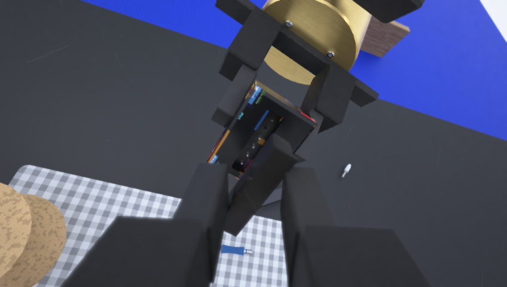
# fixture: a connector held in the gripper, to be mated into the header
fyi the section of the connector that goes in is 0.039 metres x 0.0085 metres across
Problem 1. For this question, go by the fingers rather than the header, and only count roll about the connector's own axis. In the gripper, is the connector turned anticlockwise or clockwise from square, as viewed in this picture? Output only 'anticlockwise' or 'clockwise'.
clockwise
